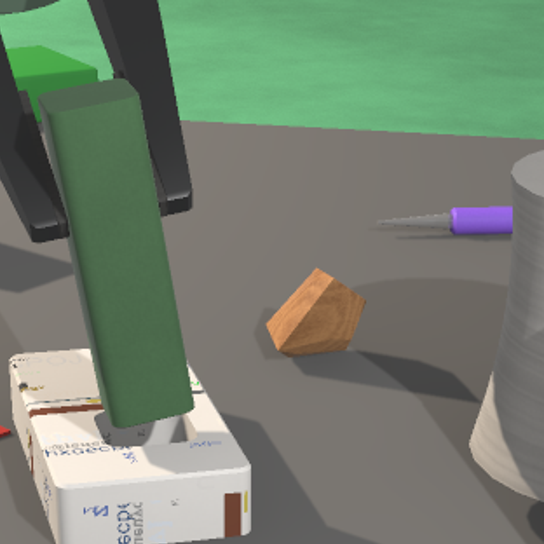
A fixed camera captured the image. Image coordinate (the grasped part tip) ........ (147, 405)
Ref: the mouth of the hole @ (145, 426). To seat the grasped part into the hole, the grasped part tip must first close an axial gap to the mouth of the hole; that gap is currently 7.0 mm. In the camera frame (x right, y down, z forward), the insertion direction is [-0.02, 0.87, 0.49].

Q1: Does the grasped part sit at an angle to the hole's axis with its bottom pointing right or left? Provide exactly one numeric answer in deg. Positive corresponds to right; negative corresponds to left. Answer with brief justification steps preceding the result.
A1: Bottom at (147, 405)
50 mm back along its center line: (102, 172)
If it were straight, that would be at (142, 167)
The difference has a component of 39.8 px left
At about 5.13 px/mm, that's 39.8 / 5.13 = 7.8 mm
Its rear end leans asin(7.8 / 50) = 9° that way, so its bottom points right
Answer: 9
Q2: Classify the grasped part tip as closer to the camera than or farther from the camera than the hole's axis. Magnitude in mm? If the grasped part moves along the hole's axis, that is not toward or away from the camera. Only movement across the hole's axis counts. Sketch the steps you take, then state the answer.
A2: Bottom at (147, 405), hole at (145, 426)
Gap along the axis ≈ 7.0 mm
Pushed straight in, it lands at (148, 435)
Its miss has a component of 9.7 px closer to the camera
Scale that way ≈ 1.86 px/mm
Offset = 9.7 / 1.86 = 5.2 mm
Answer: closer, 5.2 mm
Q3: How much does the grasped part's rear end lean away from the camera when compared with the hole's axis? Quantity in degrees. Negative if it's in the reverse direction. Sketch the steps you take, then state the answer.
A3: If it were straight, the grasped part would be seen about 68° from end-on
It's seen about 67° from end-on
Its rear end leans 68 - 67 = 1° closer to the camera, so its bottom points farther from the camera
Answer: -1
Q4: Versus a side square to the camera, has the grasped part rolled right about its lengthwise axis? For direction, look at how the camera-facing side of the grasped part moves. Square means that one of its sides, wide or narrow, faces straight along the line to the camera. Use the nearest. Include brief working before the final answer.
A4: Across its bottom, its midline runs from (106, 415) to (188, 395)
Square to the camera, that would run from (105, 413) to (189, 397)
So it's rolled about 7° right
Answer: yes
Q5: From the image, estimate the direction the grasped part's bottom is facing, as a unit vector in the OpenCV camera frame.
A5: [0.13, 0.84, 0.52]
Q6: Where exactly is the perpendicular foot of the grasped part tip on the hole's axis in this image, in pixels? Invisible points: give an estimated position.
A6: (144, 395)
